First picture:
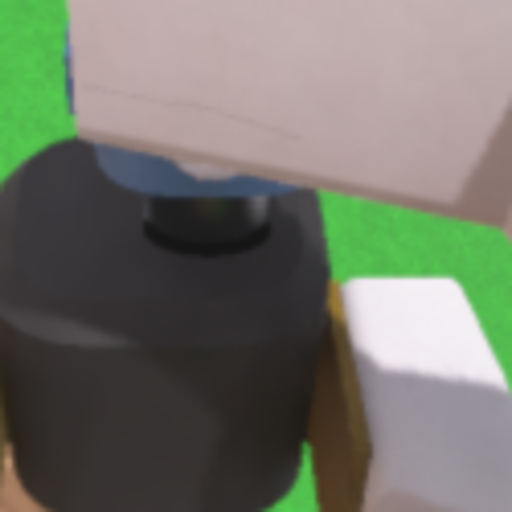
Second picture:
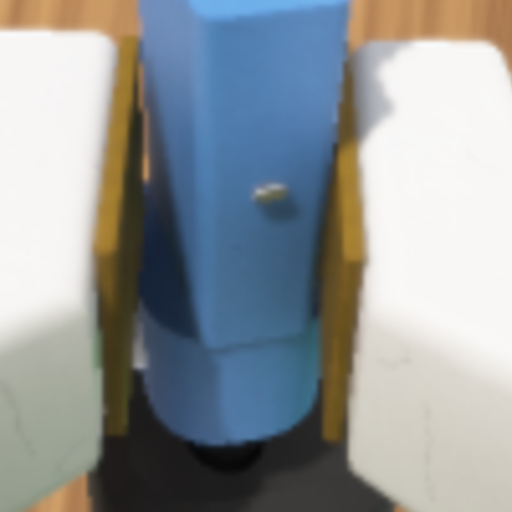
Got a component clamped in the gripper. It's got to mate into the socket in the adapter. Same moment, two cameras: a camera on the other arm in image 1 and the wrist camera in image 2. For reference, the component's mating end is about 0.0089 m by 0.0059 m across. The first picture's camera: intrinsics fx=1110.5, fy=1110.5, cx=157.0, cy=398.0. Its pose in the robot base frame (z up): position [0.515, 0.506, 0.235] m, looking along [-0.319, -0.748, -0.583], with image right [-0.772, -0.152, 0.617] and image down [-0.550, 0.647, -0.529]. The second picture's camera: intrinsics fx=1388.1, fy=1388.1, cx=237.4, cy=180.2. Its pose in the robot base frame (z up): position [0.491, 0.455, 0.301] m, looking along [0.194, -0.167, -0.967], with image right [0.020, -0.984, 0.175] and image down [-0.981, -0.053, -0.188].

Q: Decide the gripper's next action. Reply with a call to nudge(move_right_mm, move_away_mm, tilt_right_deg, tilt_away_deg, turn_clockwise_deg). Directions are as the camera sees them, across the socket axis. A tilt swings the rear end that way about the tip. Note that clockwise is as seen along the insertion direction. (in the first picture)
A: nudge(0.1, 0.0, 0, 0, 0)
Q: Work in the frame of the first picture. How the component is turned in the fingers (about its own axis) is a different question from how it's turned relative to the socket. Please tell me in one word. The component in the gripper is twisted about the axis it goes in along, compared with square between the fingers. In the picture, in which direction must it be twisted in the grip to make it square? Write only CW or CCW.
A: CW
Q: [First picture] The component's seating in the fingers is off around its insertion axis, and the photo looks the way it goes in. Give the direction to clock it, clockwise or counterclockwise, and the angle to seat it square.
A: clockwise, 15°
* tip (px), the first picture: (206, 216)
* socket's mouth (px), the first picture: (207, 228)
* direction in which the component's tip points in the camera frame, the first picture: [0.00, 0.66, 0.75]
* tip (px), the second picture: (222, 413)
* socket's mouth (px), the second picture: (222, 424)
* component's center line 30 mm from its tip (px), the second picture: (229, 99)
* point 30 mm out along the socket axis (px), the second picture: (228, 114)
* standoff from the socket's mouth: 1 mm
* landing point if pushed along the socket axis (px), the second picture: (221, 423)
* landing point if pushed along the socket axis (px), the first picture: (206, 228)
